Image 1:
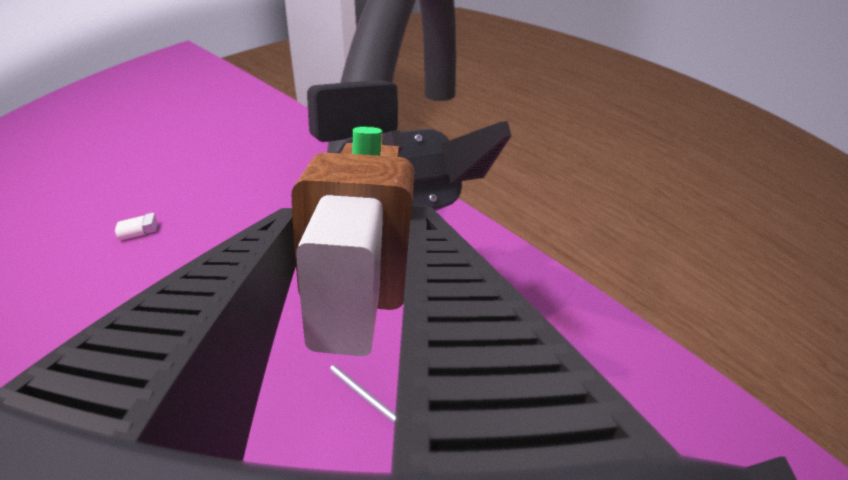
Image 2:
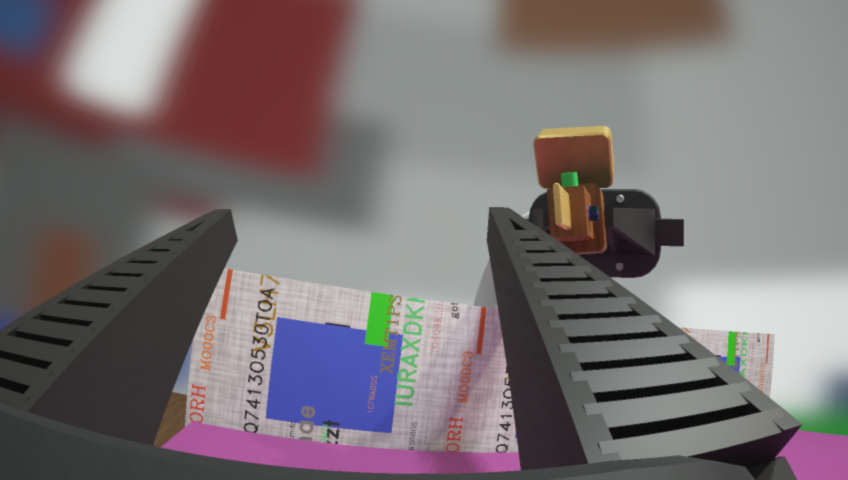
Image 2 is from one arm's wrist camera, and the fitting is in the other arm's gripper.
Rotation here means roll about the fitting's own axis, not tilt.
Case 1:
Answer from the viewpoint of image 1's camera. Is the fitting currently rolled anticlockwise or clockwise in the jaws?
clockwise
